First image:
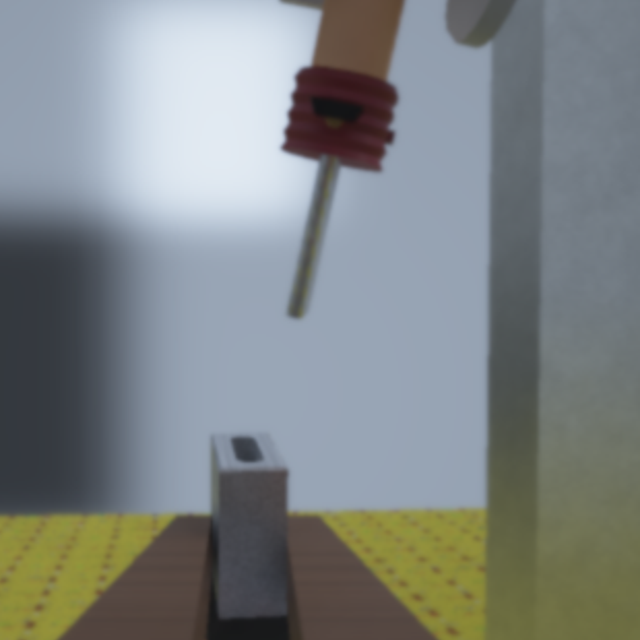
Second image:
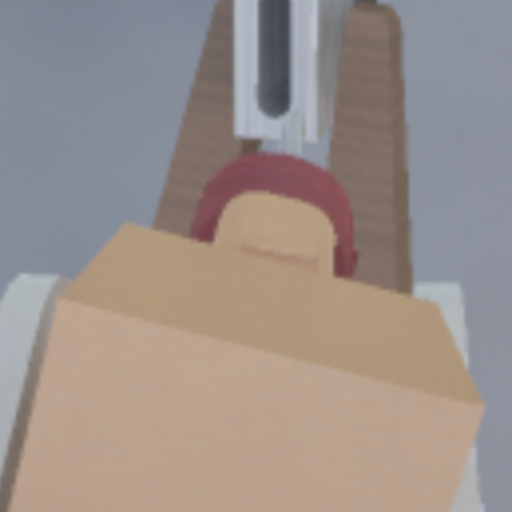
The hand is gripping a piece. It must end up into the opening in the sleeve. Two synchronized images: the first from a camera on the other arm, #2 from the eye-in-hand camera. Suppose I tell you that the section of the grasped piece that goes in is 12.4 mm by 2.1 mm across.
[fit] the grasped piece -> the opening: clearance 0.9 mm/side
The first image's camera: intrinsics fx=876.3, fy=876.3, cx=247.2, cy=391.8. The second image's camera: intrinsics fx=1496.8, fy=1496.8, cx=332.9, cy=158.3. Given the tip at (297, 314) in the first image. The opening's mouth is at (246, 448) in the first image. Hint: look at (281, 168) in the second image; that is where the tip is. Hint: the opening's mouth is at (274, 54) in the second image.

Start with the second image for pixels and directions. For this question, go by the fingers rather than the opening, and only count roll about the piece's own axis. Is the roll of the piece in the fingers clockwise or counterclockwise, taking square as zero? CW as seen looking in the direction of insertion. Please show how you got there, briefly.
Across its tip, its midline runs from (272, 165) to (291, 171)
Square in the fingers, that would run from (271, 168) to (292, 168)
So it's rolled about 14° clockwise
So: Clockwise

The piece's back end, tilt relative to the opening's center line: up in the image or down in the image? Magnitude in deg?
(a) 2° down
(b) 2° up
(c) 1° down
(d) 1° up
a

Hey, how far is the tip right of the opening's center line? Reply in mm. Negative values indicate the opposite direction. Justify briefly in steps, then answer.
Tip at (281, 168), opening at (274, 54)
Gap along the axis ≈ 19.6 mm
Pushed straight in, it lands at (327, 118)
Its miss has a component of 52.7 px right
Scale that way ≈ 9.04 px/mm
Offset = 52.7 / 9.04 = 5.8 mm
So: 5.8

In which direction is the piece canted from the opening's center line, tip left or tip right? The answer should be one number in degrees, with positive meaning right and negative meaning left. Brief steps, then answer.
Tip at (281, 168)
50 mm back along its center line: (240, 415)
If it were straight, that would be at (87, 383)
The difference has a component of 147.1 px right
At about 14.94 px/mm, that's 147.1 / 14.94 = 9.8 mm
Its back end leans asin(9.8 / 50) = 11° that way, so its tip points left
So: -11

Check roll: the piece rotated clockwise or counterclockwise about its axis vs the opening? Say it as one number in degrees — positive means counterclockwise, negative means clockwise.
-14

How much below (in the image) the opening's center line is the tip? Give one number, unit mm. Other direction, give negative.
6.8

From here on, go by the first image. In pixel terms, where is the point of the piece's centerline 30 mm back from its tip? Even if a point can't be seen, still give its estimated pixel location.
(349, 74)

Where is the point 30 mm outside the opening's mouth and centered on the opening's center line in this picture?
(246, 231)

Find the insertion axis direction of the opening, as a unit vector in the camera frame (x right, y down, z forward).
[0.00, 0.98, 0.19]

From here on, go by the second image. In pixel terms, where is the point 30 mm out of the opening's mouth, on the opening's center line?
(188, 123)

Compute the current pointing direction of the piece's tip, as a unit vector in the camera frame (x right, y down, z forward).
[0.02, -0.31, 0.95]

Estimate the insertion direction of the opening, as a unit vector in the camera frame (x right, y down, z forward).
[0.22, -0.27, 0.94]

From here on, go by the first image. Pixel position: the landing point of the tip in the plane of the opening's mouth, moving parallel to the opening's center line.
(295, 460)

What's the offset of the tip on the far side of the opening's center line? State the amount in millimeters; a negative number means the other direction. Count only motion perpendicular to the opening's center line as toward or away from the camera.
-5.9
